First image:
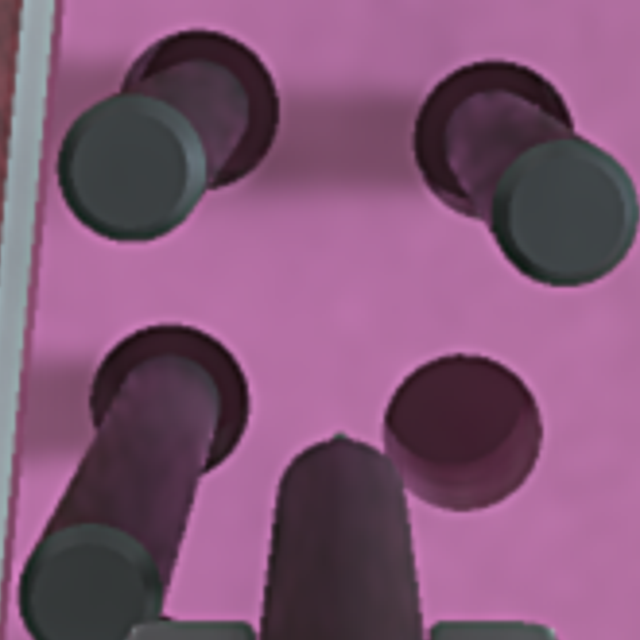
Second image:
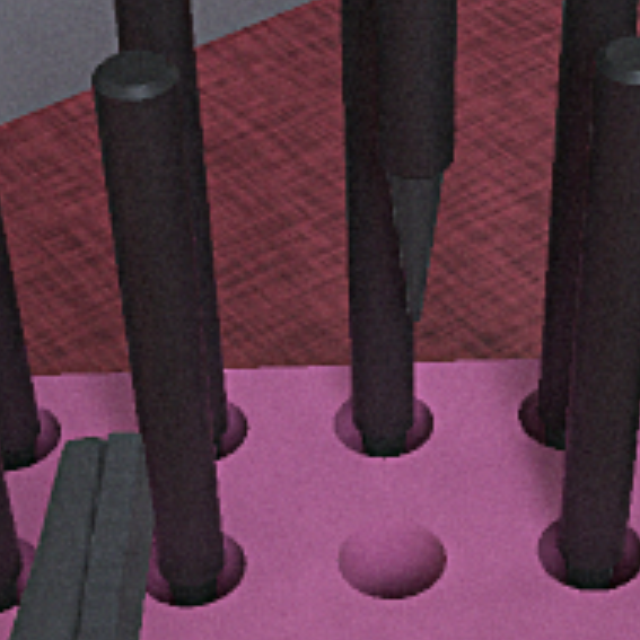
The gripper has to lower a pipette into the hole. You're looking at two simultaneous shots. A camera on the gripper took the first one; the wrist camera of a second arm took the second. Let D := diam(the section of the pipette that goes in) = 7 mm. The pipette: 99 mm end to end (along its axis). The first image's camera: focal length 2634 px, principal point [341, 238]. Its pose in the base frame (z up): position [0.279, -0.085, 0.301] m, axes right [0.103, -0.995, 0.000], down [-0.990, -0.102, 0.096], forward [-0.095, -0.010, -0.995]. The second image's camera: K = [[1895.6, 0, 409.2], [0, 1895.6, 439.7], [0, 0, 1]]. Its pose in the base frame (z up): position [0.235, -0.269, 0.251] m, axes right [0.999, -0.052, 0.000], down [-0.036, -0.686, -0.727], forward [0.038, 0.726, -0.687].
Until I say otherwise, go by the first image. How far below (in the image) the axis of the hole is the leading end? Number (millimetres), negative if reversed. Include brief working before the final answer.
Leading end at [341, 441], hole at [462, 432]
Gap along the axis ≈ 31.4 mm
Pushed straight in, it lands at [341, 380]
Its miss has a component of 52.7 px toward the top of the picture
Scale that way ≈ 11.1 px/mm
Offset = 52.7 / 11.1 = 4.7 mm
Answer: -4.7

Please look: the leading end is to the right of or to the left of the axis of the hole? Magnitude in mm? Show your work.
Leading end at [341, 441], hole at [462, 432]
Gap along the axis ≈ 31.4 mm
Pushed straight in, it lands at [341, 380]
Its miss has a component of 121.4 px left
Scale that way ≈ 11.22 px/mm
Offset = 121.4 / 11.22 = 10.8 mm
Answer: 10.8 mm left
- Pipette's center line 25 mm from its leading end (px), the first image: [341, 504]
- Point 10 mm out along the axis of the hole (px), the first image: [467, 452]
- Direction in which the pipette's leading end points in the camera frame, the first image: [0.00, -0.10, 1.00]
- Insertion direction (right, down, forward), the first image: [0.00, -0.10, 1.00]
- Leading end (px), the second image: [415, 318]
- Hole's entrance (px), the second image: [392, 558]
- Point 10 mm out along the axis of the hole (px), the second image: [391, 505]
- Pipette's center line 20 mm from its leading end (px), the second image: [415, 186]
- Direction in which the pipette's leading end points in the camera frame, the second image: [0.00, 0.73, 0.69]
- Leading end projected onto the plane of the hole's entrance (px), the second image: [414, 497]

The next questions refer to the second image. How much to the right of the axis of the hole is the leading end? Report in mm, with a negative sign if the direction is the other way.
3.1

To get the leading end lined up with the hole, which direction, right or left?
Left
